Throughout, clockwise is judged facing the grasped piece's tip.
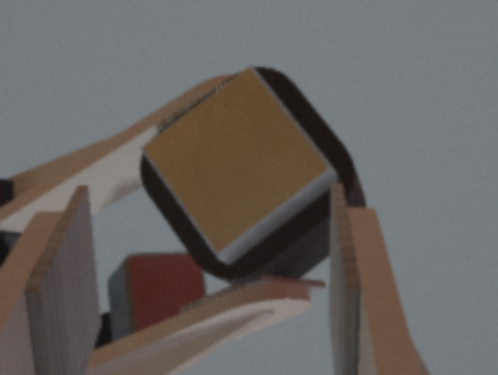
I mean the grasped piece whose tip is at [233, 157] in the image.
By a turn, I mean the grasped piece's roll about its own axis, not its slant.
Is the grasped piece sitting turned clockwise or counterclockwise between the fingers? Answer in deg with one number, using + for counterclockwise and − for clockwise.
25
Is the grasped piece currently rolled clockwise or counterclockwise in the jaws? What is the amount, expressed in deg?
25 degrees counterclockwise
